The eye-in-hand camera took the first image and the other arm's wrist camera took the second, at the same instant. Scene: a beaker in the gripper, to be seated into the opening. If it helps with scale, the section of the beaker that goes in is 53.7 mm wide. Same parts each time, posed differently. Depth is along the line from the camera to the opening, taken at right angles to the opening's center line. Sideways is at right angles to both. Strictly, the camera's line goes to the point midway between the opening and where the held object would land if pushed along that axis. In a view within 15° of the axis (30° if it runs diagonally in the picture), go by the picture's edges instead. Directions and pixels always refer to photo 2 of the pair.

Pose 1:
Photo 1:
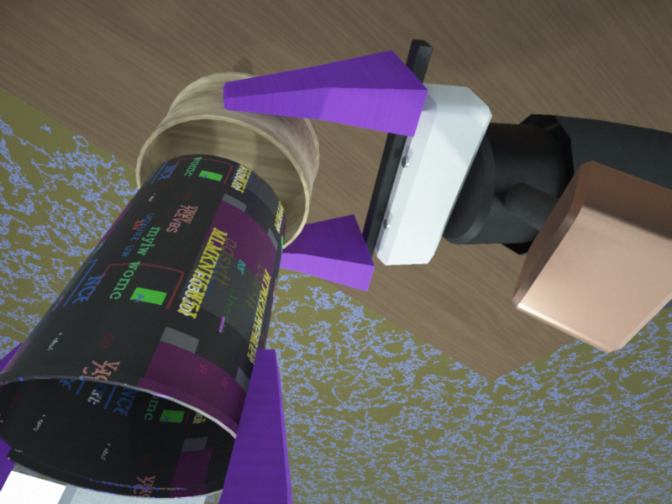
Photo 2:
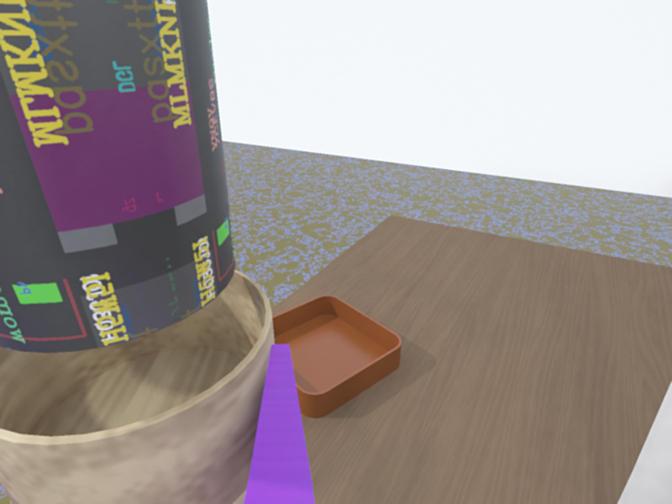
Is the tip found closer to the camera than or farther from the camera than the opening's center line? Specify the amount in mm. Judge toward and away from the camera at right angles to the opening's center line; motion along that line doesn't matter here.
0 mm
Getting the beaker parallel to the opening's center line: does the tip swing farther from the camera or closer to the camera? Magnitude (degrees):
0°
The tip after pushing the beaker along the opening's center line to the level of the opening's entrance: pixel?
(131, 324)
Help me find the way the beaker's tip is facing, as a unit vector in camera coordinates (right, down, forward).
[0.00, 0.89, 0.46]

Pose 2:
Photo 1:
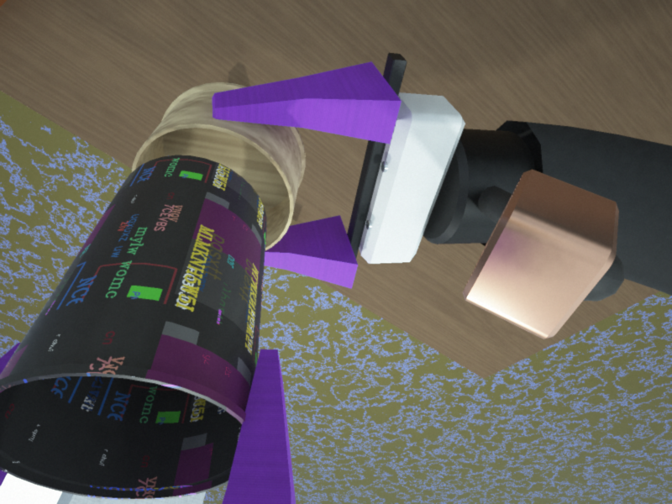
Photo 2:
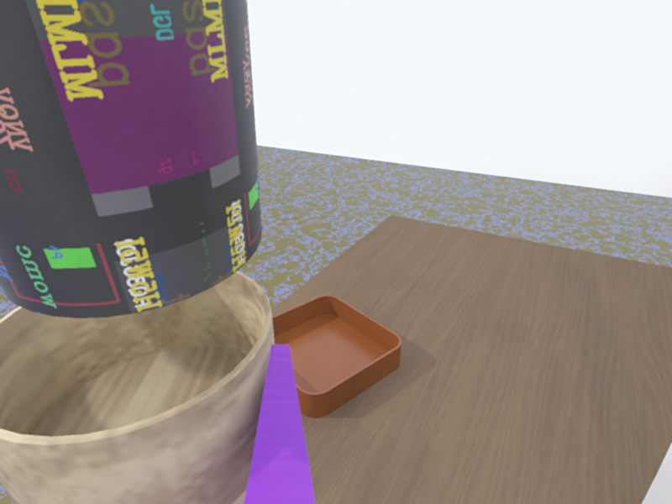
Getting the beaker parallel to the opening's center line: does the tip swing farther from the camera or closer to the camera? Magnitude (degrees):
Closer, 6°
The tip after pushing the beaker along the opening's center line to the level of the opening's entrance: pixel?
(161, 322)
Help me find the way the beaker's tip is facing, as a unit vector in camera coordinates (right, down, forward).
[-0.02, 0.84, 0.55]

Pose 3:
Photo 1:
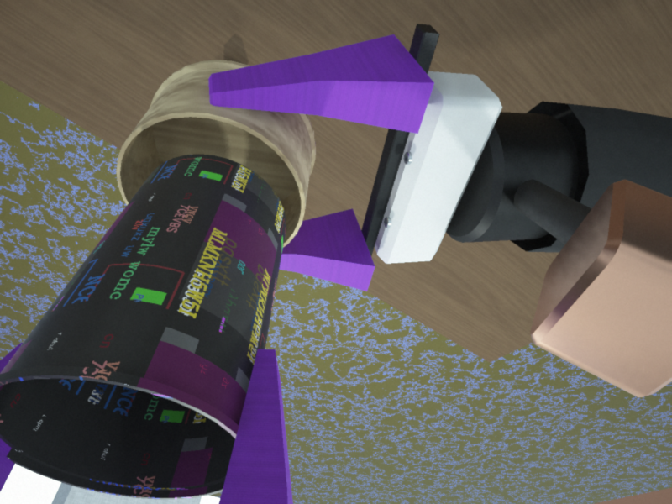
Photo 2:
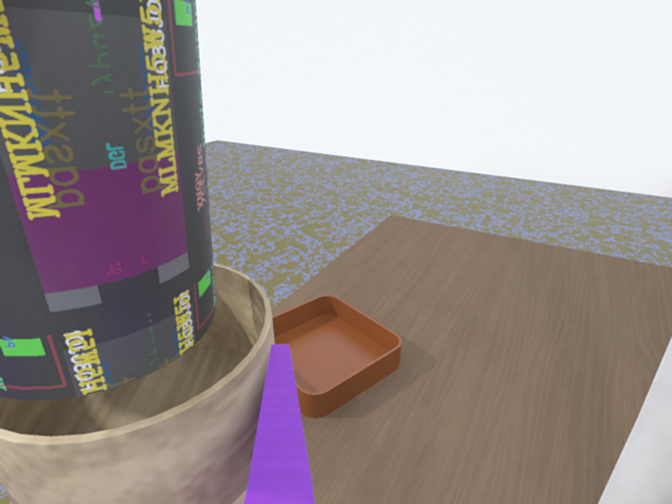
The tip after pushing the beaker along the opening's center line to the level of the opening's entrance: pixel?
(103, 328)
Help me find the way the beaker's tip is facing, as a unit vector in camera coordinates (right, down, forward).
[-0.06, 0.89, 0.45]
